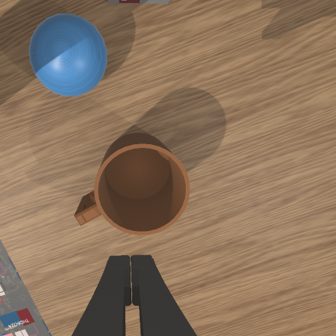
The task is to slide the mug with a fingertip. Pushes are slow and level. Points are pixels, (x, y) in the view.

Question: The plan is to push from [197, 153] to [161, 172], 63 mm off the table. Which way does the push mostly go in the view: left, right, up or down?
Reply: left

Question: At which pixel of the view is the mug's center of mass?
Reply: [133, 178]

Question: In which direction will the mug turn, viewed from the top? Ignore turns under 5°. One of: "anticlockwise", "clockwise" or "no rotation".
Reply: no rotation
